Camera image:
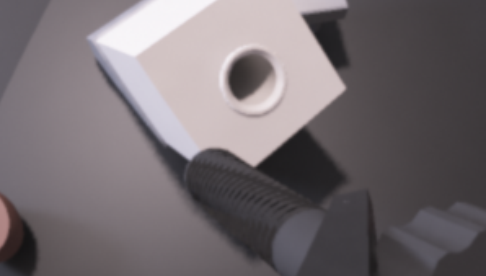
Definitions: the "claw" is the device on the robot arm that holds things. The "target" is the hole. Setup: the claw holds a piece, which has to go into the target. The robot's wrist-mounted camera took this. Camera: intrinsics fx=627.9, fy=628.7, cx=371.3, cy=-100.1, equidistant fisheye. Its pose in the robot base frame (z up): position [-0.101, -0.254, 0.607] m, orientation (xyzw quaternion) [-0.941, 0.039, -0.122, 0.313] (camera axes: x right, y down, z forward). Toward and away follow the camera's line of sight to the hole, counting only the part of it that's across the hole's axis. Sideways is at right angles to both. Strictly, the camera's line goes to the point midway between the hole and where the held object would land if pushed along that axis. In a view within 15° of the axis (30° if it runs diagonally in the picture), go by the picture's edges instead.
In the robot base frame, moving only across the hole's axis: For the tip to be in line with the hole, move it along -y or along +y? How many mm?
+y, 27 mm
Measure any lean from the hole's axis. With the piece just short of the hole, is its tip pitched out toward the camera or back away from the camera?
Out toward the camera
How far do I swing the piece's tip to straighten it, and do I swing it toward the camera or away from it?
2°, away from the camera
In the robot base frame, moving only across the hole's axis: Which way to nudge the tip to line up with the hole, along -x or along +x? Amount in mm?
+x, 30 mm
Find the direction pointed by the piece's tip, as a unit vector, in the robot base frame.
[-0.35, 0.47, -0.81]
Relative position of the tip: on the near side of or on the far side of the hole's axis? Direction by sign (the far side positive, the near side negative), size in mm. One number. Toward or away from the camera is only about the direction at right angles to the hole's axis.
-15
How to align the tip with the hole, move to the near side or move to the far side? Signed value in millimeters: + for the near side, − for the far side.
-15
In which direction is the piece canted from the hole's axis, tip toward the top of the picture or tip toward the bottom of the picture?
up
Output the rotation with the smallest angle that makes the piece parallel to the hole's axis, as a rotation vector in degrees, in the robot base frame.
[-2, -1, 0]
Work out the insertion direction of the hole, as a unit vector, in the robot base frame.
[-0.33, 0.44, -0.83]
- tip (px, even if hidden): (212, 175)
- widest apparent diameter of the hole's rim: 52 px
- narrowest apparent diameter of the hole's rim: 48 px
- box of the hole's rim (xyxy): [230, 54, 278, 106]
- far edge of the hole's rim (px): (276, 91)
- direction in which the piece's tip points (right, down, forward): [-0.57, 0.11, 0.81]
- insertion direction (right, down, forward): [-0.56, 0.15, 0.82]
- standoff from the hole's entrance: 35 mm
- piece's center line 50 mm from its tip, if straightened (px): (280, 222)
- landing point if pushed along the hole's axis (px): (180, 152)
